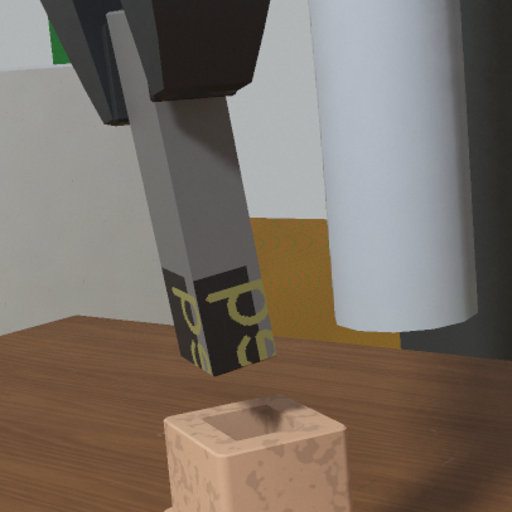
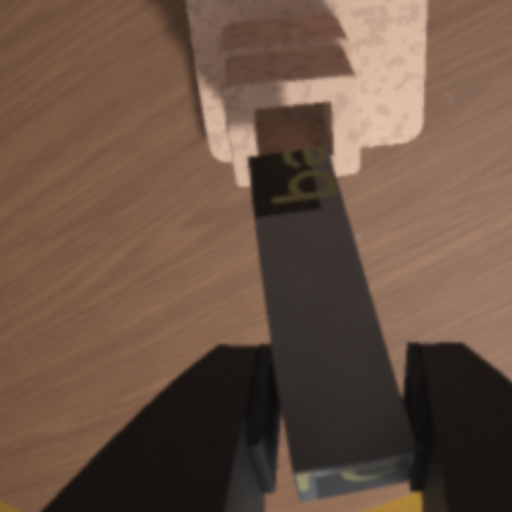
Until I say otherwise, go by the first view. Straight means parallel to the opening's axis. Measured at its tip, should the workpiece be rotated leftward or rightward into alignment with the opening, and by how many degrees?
Leftward, 6°
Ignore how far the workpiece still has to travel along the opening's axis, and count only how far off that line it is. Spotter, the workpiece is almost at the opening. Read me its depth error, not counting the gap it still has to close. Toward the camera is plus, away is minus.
-1 mm
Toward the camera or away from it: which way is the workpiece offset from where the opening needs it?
Away
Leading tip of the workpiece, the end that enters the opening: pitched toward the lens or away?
Away
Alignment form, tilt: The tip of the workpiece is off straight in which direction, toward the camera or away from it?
The tip is off straight by 5° away from the camera.
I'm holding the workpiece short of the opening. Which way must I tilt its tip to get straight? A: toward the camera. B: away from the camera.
A
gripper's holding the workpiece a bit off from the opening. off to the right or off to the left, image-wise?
to the left
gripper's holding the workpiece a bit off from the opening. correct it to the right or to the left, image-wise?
to the right
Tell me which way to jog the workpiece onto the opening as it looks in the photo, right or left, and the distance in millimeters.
Right, 3 millimeters
